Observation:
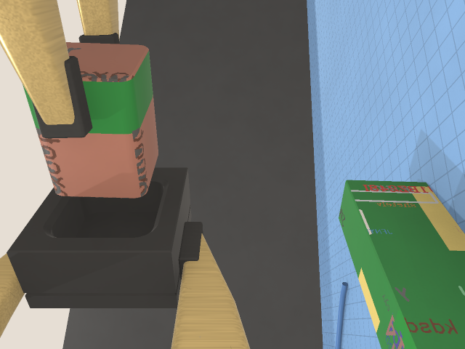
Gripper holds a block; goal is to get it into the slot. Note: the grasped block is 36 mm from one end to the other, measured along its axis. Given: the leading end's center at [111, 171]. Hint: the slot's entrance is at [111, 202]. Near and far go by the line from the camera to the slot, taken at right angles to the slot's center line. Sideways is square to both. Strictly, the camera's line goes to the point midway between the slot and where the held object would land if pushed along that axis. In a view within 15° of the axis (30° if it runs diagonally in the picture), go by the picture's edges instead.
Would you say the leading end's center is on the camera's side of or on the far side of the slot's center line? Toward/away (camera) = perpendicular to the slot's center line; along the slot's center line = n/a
Far side

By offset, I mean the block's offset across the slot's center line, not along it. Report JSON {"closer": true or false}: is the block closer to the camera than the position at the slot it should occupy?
{"closer": false}
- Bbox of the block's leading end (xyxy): [54, 148, 158, 198]

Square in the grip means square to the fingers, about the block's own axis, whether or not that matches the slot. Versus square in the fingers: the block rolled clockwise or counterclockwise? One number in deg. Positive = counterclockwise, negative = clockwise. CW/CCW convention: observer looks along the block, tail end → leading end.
0

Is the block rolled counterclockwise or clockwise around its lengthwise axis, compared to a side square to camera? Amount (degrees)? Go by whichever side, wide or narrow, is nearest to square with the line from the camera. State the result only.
20° clockwise
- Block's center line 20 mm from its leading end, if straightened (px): [99, 112]

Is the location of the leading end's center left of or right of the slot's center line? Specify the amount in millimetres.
1.8 mm right

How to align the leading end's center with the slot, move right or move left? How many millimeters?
1.8 mm left
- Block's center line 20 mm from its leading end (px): [100, 114]

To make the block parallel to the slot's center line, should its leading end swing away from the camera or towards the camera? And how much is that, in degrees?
5° towards

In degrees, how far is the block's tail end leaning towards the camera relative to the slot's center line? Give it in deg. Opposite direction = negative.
5
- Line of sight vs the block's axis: 56°
